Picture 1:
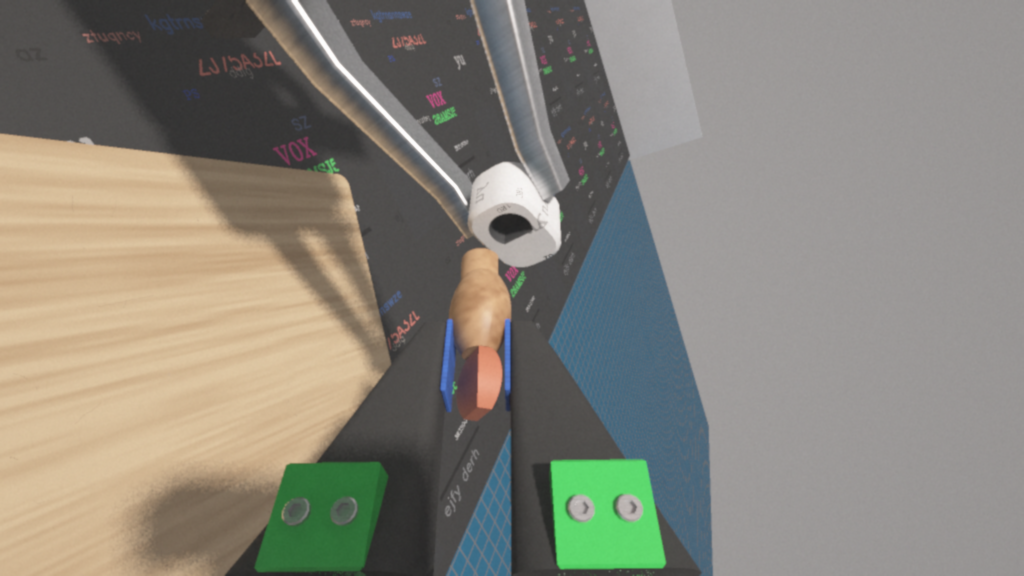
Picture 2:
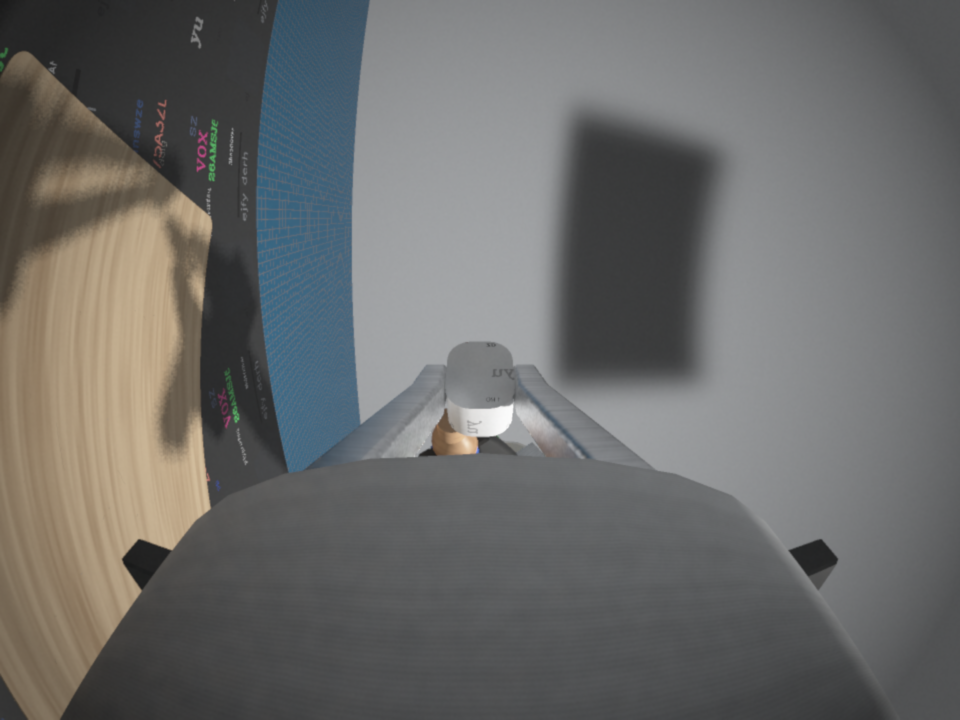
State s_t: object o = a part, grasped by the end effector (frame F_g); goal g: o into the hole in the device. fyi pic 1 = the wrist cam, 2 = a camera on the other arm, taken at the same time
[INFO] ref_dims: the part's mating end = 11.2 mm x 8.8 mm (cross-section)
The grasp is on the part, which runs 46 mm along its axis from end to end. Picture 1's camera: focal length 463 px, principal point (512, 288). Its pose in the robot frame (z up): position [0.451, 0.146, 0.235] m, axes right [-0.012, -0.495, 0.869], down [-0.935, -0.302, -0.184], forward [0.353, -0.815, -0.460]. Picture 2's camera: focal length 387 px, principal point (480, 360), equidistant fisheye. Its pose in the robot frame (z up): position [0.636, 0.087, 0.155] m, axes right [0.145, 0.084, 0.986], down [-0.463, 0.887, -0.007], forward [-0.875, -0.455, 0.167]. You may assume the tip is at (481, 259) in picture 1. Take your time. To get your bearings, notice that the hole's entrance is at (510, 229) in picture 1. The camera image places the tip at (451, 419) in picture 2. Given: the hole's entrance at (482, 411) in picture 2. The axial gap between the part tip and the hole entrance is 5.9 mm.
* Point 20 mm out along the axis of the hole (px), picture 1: (507, 283)
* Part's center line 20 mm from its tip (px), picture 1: (479, 319)
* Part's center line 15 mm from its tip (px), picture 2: (454, 439)
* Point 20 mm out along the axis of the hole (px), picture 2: (481, 442)
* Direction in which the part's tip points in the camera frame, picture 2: [0.00, -0.63, -0.78]
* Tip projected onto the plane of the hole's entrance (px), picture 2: (450, 409)
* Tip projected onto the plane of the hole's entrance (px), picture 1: (482, 245)

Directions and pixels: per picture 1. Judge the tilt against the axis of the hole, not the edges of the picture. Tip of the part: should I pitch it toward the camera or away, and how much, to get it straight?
Away, 4°

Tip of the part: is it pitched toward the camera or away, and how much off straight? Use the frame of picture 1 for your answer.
Toward, 4°

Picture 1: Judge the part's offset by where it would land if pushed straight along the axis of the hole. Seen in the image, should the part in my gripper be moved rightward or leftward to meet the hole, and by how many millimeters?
Rightward, 7.8 mm

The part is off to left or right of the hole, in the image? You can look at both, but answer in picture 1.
Left

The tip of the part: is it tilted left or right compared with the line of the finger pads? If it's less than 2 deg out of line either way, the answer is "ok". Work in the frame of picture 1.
ok

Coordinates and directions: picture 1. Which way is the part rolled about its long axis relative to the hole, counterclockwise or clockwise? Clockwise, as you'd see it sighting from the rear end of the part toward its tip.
Counterclockwise

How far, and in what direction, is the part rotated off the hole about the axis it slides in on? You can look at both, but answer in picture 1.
29 degrees counterclockwise

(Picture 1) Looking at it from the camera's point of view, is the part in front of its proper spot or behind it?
behind

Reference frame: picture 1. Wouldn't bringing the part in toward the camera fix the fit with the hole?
Yes

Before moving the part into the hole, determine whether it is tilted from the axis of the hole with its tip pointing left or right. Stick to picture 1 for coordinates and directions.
Left

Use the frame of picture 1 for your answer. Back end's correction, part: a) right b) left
b

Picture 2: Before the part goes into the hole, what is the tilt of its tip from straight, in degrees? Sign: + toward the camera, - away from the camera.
+5°
